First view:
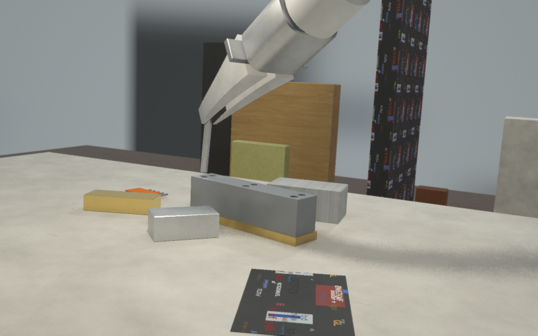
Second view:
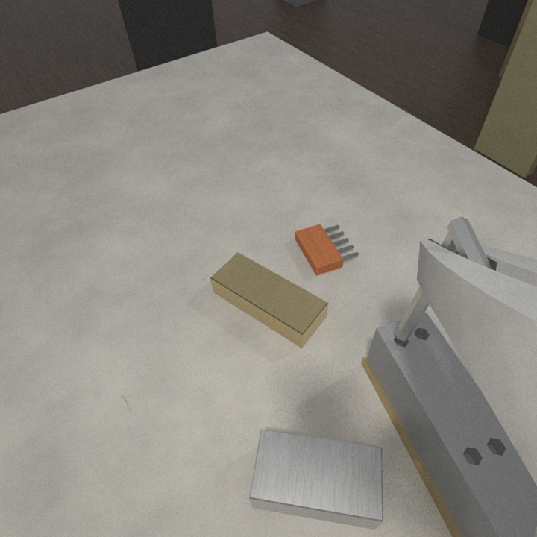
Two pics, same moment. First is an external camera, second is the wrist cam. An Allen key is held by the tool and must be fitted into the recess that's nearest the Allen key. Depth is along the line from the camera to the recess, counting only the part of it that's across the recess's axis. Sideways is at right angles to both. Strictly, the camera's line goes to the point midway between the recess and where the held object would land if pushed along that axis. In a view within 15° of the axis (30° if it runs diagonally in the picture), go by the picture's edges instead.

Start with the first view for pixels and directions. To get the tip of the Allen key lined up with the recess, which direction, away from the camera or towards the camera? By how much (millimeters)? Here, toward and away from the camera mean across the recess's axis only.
0.2 mm towards

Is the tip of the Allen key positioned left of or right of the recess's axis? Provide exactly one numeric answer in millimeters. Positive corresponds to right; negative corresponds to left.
-0.7

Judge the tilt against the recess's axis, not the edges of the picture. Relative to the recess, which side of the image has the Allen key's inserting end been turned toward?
Left

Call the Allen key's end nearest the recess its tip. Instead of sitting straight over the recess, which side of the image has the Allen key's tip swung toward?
Left

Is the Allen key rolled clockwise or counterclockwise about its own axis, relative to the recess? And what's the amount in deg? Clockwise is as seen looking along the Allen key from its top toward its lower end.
14° clockwise

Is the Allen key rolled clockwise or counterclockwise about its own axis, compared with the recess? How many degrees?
14° clockwise

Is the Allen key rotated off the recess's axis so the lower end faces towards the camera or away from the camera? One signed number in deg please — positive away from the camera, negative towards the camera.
1
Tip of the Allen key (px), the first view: (203, 172)
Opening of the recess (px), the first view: (204, 176)
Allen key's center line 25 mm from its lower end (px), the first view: (205, 149)
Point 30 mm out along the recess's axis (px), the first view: (204, 149)
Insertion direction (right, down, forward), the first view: [-0.05, 0.99, 0.16]
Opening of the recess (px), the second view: (401, 340)
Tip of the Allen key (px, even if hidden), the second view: (402, 335)
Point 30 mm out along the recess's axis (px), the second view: (414, 309)
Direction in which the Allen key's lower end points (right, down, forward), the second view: [-0.01, 0.59, 0.81]
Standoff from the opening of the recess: 5.1 mm
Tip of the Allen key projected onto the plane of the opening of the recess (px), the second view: (400, 340)
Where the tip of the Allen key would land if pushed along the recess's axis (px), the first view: (203, 176)
